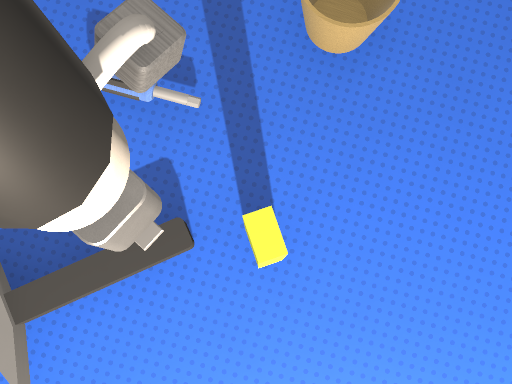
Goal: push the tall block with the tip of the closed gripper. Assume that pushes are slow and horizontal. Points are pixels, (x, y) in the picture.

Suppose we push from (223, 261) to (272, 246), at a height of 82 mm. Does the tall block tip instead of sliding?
Yes
